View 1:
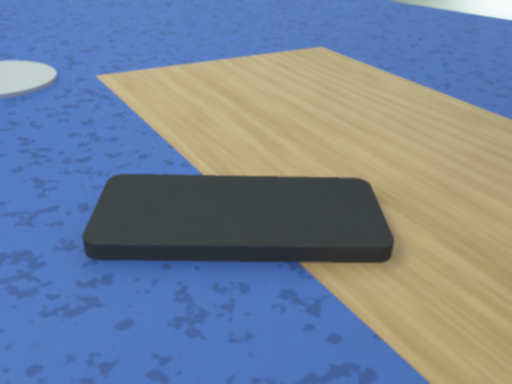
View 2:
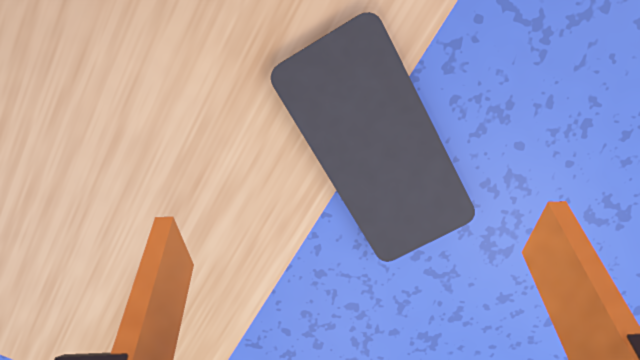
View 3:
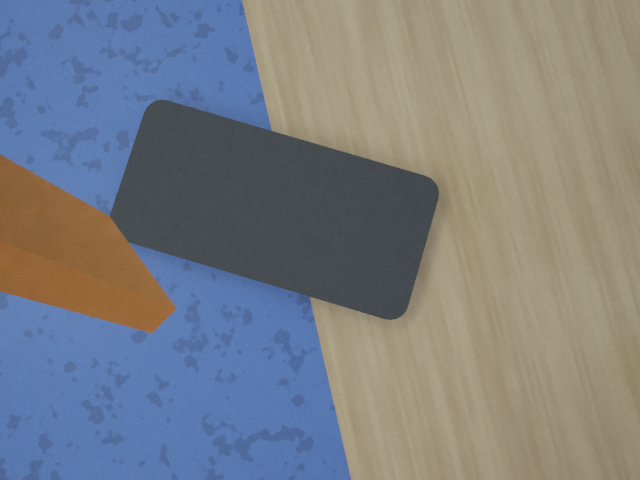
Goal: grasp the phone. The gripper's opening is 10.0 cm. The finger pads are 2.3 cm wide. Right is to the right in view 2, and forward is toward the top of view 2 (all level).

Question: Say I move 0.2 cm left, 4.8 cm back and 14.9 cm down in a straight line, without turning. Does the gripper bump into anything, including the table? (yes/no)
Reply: yes
